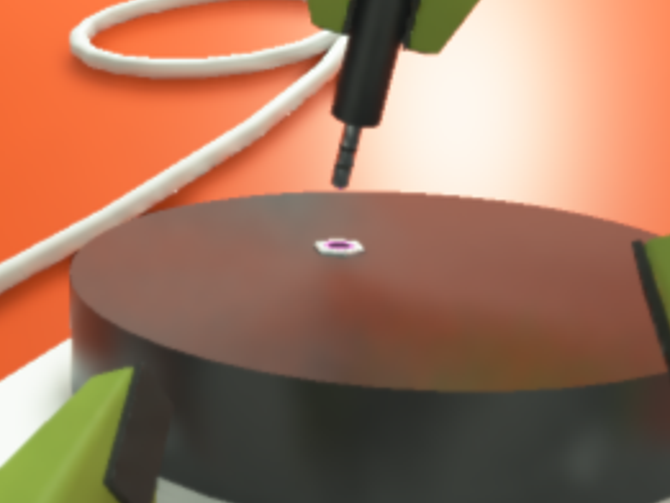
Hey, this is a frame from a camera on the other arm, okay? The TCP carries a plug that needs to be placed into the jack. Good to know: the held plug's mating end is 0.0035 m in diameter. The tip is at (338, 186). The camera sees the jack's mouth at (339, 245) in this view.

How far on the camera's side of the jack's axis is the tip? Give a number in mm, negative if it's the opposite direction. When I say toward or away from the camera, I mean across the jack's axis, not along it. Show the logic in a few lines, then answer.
Tip at (338, 186), jack at (339, 245)
Gap along the axis ≈ 11.8 mm
Pushed straight in, it lands at (336, 247)
Its miss has a component of 2.5 px towards the camera
Scale that way ≈ 1.38 px/mm
Offset = 2.5 / 1.38 = 1.8 mm
=> 1.8
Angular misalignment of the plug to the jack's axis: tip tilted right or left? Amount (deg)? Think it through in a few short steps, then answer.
Tip at (338, 186)
30 mm back along its center line: (376, 33)
If it were straight, that would be at (345, 23)
The difference has a component of 30.8 px right
At about 5.66 px/mm, that's 30.8 / 5.66 = 5.4 mm
Its back end leans asin(5.4 / 30) = 10° that way, so its tip points left
=> Left, 10°
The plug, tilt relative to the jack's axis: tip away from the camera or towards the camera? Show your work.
If it were straight, the plug would be seen about 78° from end-on
It's seen about 65° from end-on
Its back end leans 78 - 65 = 13° towards the camera, so its tip points away from the camera
=> Away
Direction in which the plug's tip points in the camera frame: [-0.23, 0.89, 0.39]
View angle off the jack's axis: 75°
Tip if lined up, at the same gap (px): (341, 184)
